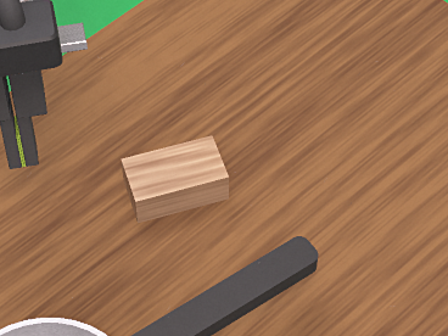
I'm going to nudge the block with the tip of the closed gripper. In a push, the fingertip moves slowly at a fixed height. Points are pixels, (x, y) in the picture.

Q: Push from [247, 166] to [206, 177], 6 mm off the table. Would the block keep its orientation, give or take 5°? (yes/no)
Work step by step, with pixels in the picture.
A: In the picture, it goes mostly left.
The center of mass is at [175, 179]. Projected to the push's height, it's at [175, 185].
The push's line passes through the center of mass.
Pushing left, through the center of mass, slides it with almost no turn.
Answer: yes
